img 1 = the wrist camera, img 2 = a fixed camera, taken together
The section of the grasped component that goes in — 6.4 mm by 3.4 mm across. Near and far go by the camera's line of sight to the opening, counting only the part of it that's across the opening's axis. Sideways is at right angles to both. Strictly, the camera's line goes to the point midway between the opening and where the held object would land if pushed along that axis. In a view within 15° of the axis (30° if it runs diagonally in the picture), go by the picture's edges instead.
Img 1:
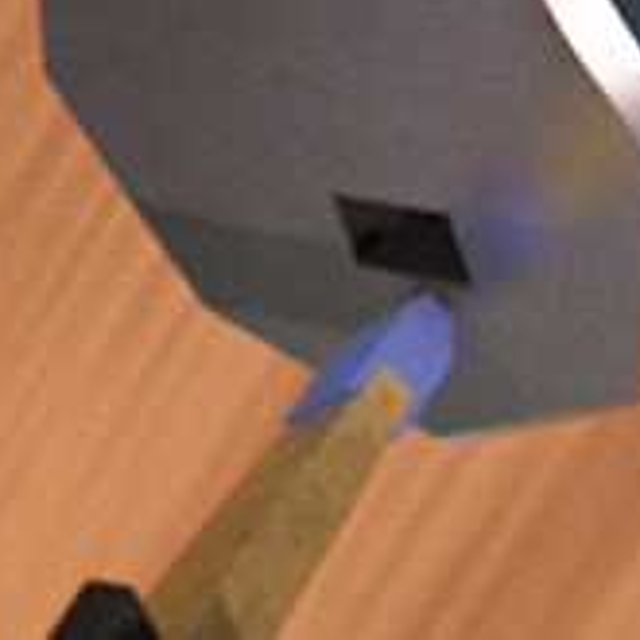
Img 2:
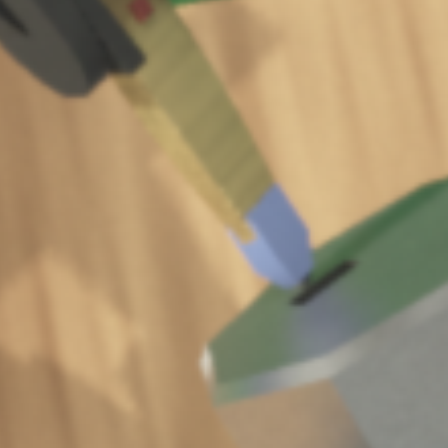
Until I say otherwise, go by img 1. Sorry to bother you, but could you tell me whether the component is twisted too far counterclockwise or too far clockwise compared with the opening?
Counterclockwise
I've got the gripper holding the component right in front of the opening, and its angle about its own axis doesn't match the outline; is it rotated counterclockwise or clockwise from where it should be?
It's rotated 30° counterclockwise from where it should be.
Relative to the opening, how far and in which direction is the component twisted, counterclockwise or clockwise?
It's twisted 30° counterclockwise.
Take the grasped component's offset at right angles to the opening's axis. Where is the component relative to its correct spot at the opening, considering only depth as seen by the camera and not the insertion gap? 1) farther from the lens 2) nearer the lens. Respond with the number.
1
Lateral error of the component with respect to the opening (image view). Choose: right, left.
Right
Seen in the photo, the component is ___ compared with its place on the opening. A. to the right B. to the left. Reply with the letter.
A
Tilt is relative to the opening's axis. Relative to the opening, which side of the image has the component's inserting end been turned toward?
Left
